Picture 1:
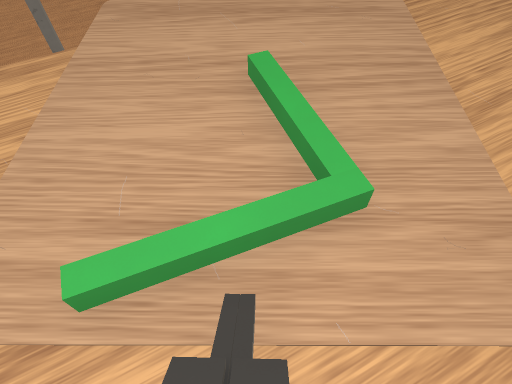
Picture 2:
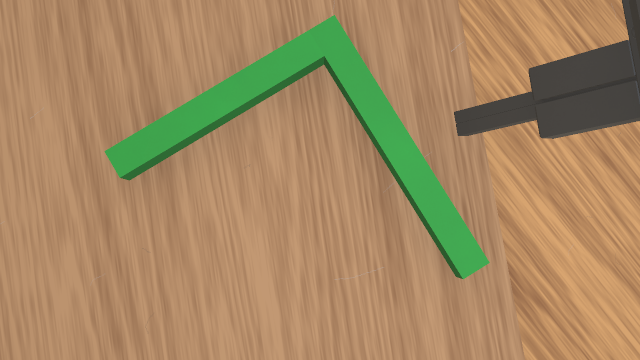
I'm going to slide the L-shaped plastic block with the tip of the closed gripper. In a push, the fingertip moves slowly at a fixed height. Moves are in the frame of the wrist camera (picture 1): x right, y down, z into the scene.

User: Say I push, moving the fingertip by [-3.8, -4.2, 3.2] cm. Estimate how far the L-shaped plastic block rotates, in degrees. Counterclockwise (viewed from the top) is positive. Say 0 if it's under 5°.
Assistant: -21
